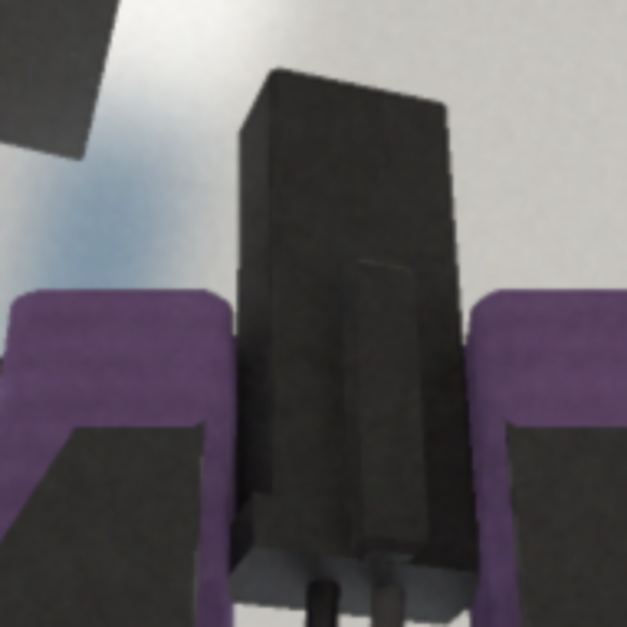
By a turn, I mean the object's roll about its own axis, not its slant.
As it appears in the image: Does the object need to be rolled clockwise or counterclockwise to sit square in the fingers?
counterclockwise
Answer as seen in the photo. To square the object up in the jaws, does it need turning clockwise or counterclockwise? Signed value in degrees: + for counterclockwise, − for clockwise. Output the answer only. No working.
19
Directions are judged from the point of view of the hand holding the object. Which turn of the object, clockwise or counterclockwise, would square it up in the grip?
counterclockwise
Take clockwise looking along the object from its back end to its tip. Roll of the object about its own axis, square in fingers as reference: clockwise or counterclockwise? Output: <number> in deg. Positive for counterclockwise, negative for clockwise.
-19
